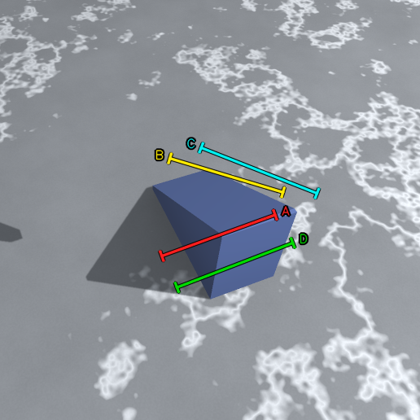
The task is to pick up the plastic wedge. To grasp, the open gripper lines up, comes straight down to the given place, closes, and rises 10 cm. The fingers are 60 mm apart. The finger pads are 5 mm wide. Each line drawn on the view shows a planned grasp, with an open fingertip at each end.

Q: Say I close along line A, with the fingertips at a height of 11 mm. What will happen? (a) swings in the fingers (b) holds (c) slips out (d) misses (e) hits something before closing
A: b
